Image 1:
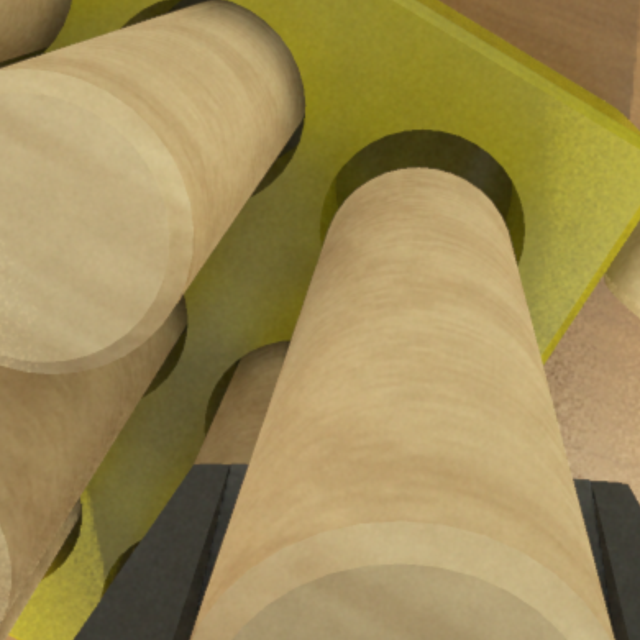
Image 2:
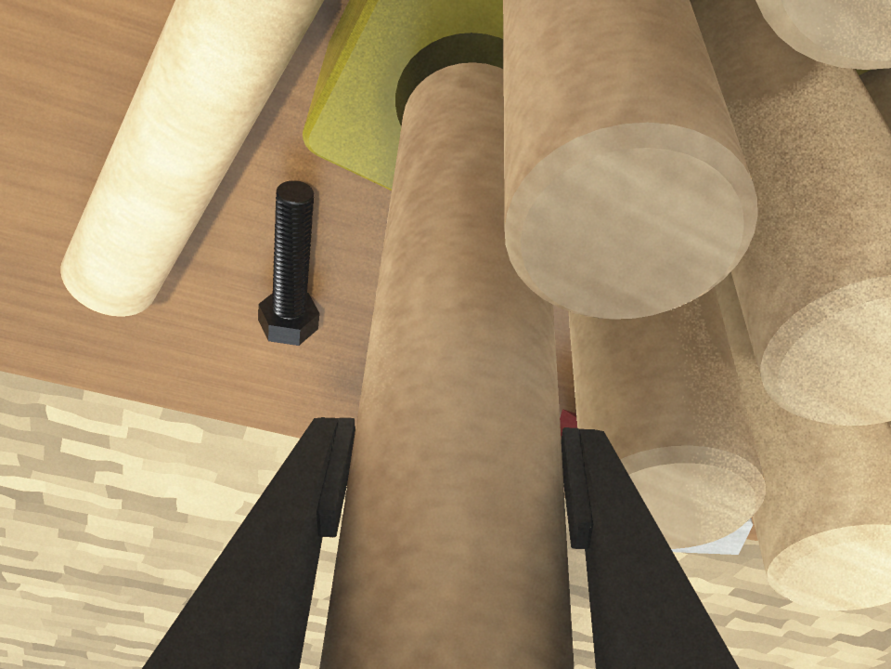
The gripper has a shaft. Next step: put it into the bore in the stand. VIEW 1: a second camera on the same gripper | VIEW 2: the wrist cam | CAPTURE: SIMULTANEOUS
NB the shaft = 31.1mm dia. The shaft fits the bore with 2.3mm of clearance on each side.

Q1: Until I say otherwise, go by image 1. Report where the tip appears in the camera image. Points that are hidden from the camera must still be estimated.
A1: [418, 258]
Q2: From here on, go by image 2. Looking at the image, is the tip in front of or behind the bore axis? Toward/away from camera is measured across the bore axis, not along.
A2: in front
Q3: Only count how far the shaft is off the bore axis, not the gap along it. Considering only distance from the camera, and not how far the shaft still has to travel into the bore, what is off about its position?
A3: It is too close to the camera
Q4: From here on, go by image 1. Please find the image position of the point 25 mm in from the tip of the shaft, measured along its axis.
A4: [416, 300]
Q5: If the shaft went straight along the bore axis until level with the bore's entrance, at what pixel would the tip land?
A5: [418, 243]
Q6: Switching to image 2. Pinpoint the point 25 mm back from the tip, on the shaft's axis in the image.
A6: [469, 189]
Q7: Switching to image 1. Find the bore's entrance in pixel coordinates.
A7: [422, 232]
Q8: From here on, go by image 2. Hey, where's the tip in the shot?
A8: [472, 122]
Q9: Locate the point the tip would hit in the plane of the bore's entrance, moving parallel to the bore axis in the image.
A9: [473, 97]
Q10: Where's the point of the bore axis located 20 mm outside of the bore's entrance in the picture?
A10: [469, 154]
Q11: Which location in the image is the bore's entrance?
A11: [471, 105]
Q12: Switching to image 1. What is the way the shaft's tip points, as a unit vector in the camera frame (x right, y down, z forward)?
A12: [0.03, -0.31, 0.95]
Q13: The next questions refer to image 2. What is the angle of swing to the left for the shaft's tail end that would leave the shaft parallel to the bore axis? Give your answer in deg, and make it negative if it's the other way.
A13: 0
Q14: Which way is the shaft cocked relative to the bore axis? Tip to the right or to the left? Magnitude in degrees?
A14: 0°
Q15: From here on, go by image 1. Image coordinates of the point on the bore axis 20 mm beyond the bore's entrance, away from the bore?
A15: [421, 261]
